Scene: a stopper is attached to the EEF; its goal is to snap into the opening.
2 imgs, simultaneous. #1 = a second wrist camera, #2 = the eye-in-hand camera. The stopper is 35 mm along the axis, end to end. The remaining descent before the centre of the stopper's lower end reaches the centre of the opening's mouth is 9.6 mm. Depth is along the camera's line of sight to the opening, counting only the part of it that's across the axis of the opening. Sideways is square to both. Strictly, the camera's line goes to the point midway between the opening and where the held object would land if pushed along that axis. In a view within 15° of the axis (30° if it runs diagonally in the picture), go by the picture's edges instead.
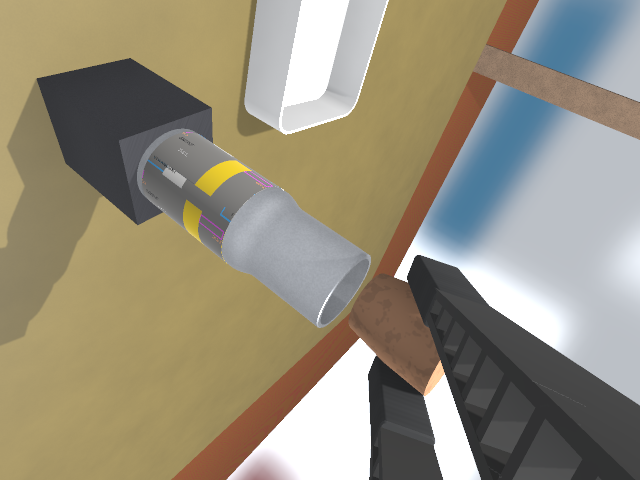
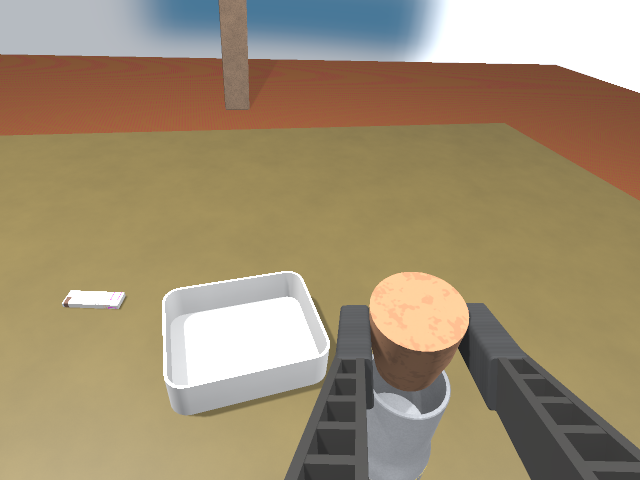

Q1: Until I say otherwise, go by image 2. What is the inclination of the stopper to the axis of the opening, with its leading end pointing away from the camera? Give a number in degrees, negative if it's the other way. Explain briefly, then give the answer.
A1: Leading end at [406, 361]
30 mm back along its center line: [416, 317]
If it were straight, that would be at [423, 309]
The difference has a component of 9.2 px closer to the camera
At about 1.95 px/mm, that's 9.2 / 1.95 = 4.7 mm
Its tail end leans asin(4.7 / 30) = 9° that way, so its leading end points farther from the camera
Answer: 9
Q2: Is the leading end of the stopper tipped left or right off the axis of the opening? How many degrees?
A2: 2 degrees right
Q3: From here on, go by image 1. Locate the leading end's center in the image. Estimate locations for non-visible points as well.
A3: [368, 301]
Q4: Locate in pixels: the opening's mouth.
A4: [345, 292]
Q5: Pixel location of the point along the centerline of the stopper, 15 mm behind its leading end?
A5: [400, 322]
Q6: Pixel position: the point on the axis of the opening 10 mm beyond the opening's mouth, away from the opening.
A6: [365, 306]
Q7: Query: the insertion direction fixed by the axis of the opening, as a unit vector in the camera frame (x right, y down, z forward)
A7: [-0.77, -0.52, 0.37]
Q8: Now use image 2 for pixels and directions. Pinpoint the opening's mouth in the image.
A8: [407, 378]
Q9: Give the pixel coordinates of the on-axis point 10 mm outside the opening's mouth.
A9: [412, 363]
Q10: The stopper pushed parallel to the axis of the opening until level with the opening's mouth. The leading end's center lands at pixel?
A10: [401, 375]
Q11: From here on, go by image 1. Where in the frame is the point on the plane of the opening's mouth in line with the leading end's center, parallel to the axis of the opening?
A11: [349, 287]
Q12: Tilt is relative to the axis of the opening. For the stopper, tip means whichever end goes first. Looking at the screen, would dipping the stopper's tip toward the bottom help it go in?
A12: No
